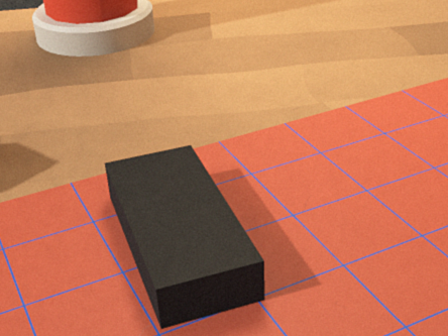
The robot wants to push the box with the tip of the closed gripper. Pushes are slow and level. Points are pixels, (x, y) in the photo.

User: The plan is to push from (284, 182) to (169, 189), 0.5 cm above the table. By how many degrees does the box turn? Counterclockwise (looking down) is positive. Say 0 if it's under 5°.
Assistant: 28
